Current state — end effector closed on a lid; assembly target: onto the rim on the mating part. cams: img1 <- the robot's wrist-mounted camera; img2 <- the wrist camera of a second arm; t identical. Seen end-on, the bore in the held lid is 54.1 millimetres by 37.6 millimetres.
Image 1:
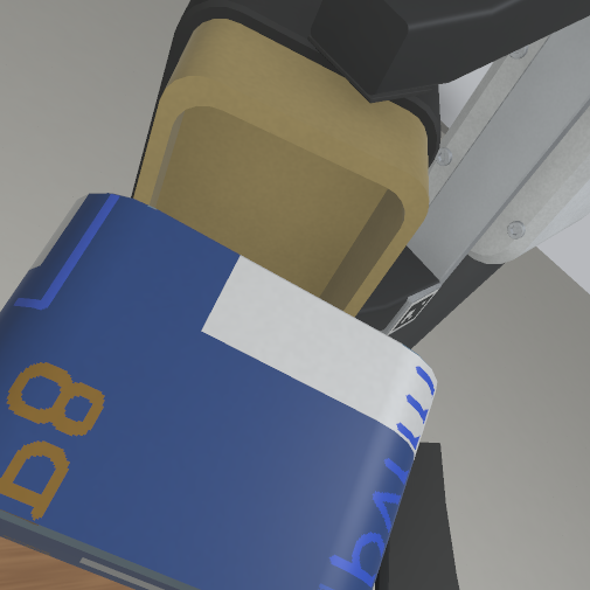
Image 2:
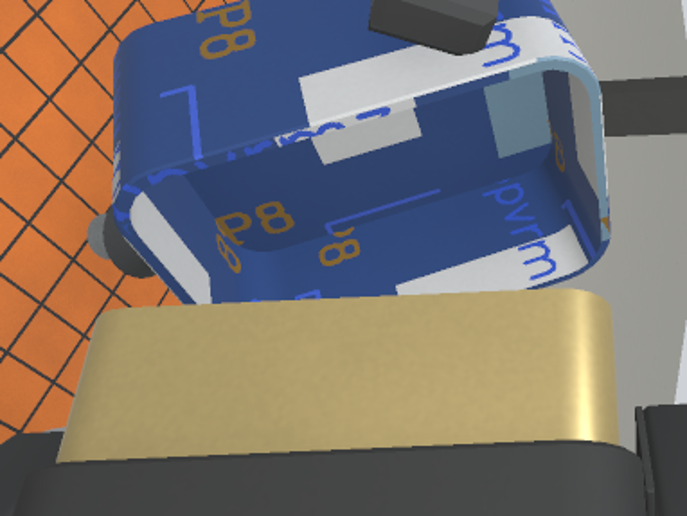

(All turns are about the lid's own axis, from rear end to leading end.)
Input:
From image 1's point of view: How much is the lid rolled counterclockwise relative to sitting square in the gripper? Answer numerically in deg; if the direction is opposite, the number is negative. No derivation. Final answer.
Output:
-25
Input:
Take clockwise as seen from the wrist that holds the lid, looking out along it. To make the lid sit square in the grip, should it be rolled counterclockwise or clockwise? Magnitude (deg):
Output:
Counterclockwise, 25°
